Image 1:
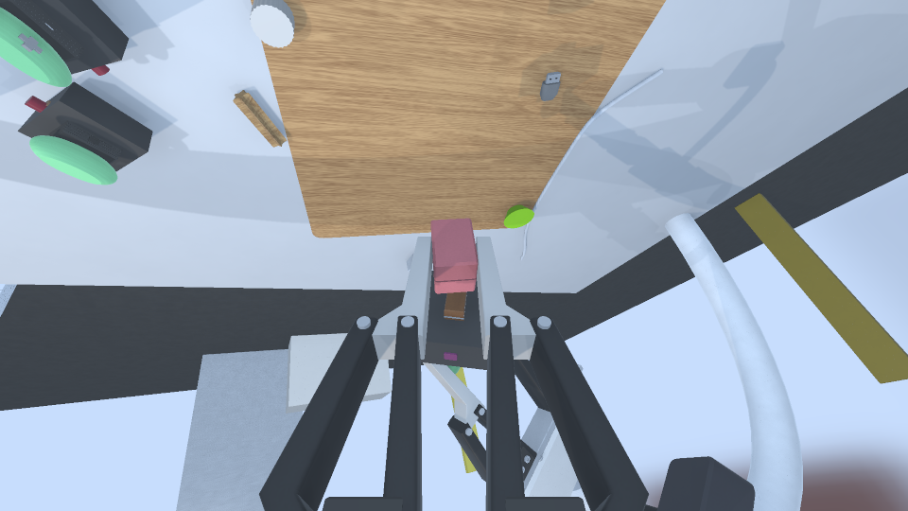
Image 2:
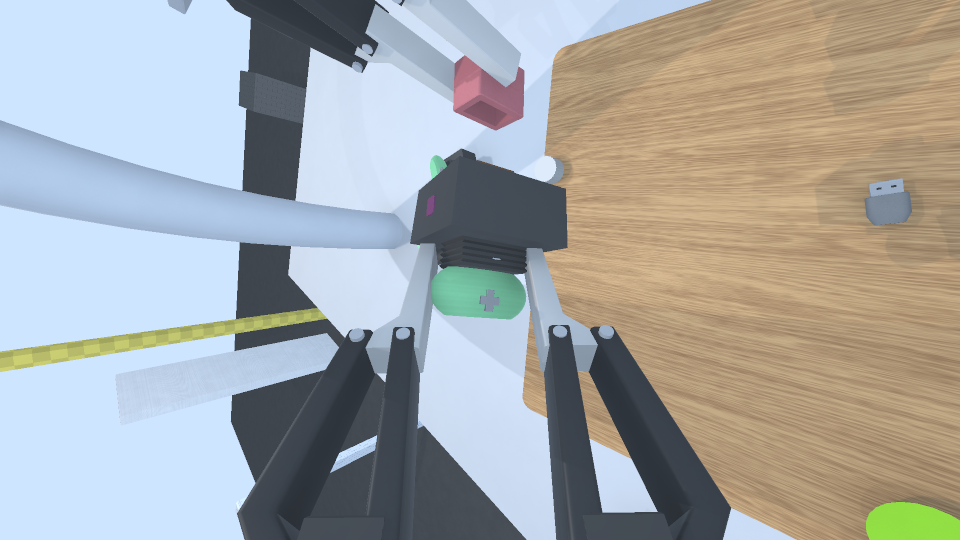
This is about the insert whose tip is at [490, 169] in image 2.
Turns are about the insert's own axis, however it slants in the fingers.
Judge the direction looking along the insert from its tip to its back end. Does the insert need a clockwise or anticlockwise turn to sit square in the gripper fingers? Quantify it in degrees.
29° clockwise
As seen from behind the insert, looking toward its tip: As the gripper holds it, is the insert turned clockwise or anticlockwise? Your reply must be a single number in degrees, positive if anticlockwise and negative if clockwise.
-29
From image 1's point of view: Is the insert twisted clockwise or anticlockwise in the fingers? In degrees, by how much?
29° anticlockwise
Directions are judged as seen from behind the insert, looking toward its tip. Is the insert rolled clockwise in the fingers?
yes
